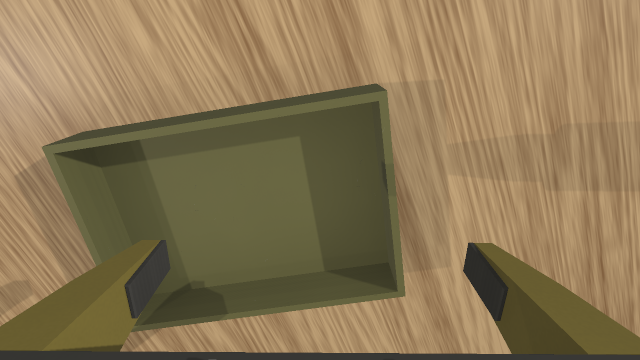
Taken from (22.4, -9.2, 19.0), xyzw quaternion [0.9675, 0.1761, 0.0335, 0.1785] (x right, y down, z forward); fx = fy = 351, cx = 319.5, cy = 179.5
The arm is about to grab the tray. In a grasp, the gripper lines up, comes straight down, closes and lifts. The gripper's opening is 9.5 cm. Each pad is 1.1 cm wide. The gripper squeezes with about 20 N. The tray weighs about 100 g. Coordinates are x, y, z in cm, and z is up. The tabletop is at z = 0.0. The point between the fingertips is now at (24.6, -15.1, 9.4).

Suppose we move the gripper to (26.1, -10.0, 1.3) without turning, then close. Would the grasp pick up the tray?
No.

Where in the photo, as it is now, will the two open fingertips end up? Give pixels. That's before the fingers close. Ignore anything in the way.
(287, 89) and (479, 91)

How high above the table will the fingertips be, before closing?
1.3 cm
